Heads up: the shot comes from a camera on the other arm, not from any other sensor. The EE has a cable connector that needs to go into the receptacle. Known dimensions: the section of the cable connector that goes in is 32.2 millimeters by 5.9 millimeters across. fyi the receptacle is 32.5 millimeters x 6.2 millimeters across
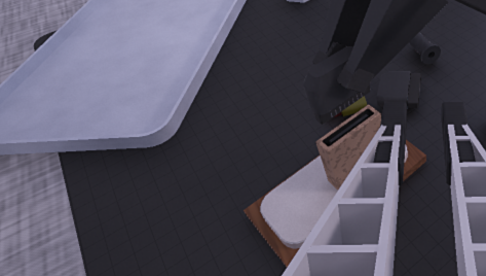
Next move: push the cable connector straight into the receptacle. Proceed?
Yes. It's lined up and straight, so push it straight in.

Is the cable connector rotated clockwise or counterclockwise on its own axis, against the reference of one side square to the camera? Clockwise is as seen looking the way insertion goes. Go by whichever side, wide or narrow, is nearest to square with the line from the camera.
Counterclockwise

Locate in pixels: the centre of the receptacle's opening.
(349, 126)

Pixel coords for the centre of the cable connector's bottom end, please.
(343, 104)

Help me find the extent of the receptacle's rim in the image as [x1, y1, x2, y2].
[321, 107, 375, 147]

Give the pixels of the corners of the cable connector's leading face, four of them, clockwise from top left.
(315, 119), (364, 86), (371, 91), (321, 125)

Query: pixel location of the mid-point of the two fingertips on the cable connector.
(337, 77)

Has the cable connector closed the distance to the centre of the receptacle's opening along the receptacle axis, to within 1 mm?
No

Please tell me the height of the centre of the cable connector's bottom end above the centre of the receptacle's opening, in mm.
17

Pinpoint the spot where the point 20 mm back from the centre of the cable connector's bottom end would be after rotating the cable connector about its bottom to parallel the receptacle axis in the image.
(337, 76)

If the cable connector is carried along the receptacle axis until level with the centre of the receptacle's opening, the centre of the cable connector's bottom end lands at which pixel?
(348, 126)
